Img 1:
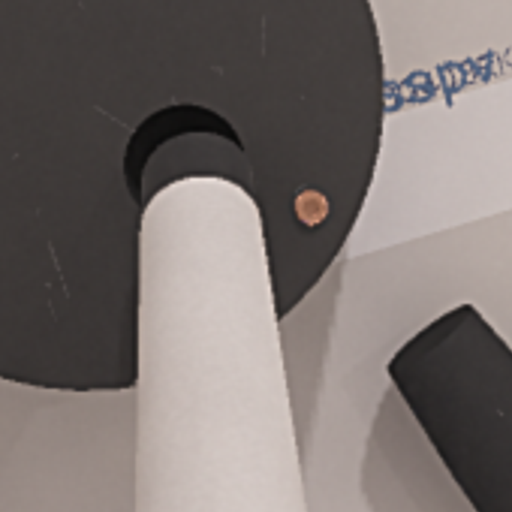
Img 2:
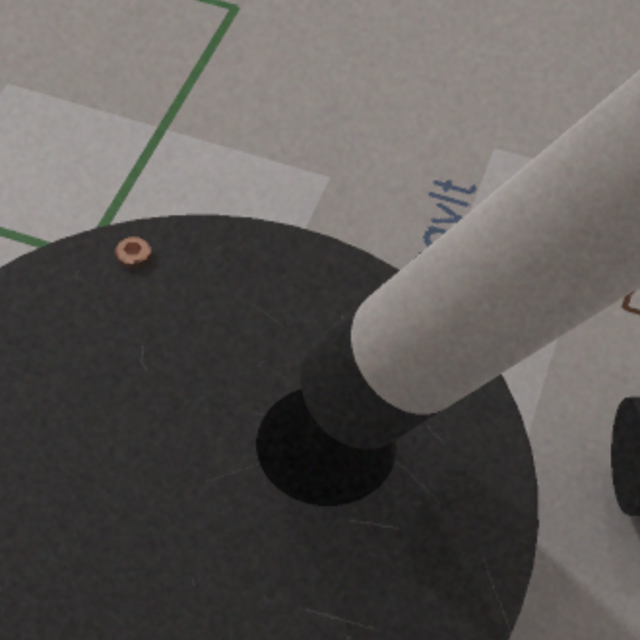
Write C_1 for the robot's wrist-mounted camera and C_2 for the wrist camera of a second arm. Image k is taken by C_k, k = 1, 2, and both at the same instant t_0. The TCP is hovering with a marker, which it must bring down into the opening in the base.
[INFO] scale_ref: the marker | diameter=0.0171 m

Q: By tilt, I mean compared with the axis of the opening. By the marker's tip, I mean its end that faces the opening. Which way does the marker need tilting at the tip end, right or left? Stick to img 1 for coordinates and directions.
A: Right

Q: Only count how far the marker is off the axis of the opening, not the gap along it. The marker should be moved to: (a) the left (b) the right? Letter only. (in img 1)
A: a

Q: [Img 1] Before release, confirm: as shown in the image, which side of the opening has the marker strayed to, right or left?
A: Right

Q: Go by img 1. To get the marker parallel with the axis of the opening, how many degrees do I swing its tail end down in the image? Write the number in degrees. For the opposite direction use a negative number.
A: -26

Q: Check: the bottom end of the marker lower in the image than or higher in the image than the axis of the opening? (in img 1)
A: Lower
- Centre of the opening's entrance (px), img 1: (184, 165)
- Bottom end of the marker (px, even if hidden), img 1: (197, 178)
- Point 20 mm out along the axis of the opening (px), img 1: (168, 170)
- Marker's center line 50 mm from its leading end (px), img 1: (212, 388)
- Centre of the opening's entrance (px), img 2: (326, 443)
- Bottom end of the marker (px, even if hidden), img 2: (353, 391)
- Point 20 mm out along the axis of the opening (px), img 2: (332, 364)
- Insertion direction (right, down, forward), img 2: [-0.06, 0.55, 0.83]
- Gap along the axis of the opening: 11 mm
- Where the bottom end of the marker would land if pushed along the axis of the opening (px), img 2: (349, 434)
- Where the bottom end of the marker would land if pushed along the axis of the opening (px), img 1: (204, 175)
